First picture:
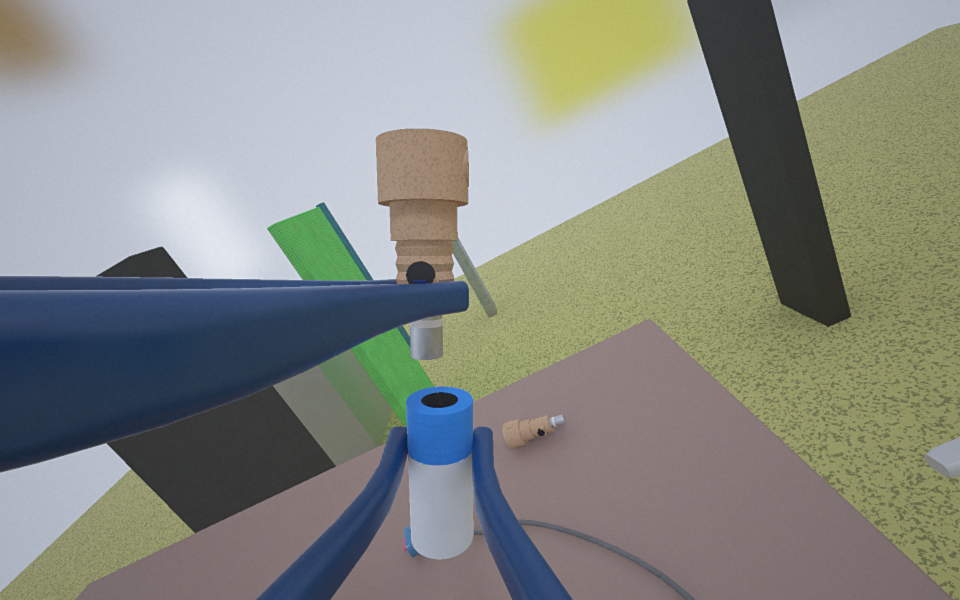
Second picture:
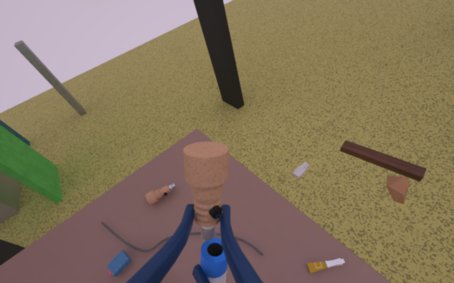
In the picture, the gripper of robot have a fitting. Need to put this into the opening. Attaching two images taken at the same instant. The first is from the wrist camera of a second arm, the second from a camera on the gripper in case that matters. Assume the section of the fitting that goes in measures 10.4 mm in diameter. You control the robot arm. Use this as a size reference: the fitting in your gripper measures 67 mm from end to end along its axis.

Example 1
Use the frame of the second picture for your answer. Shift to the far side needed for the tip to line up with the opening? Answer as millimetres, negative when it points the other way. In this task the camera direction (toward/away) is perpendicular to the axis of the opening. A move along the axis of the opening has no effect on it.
-0.5
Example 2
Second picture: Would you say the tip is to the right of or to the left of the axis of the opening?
left
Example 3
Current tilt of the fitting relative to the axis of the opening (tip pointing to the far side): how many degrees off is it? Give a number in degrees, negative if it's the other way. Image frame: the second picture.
-4
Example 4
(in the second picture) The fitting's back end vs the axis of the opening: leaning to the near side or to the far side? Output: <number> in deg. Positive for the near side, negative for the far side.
-4
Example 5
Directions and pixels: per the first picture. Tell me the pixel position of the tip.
[427, 356]
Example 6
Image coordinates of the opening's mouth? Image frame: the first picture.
[439, 399]
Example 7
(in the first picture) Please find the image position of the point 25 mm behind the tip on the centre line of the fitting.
[425, 278]
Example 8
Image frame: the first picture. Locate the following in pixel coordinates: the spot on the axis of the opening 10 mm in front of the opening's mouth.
[439, 370]
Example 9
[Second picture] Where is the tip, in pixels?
[208, 235]
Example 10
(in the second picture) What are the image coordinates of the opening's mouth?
[215, 249]
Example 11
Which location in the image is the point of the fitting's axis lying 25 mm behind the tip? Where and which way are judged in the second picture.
[207, 206]
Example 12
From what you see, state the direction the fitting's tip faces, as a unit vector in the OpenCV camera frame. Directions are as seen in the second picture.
[-0.01, 0.95, 0.33]
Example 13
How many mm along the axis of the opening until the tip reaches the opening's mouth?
13.2 mm
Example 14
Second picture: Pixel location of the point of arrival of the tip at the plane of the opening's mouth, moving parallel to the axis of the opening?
[207, 248]
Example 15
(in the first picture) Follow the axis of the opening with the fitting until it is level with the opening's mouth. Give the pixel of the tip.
[428, 394]
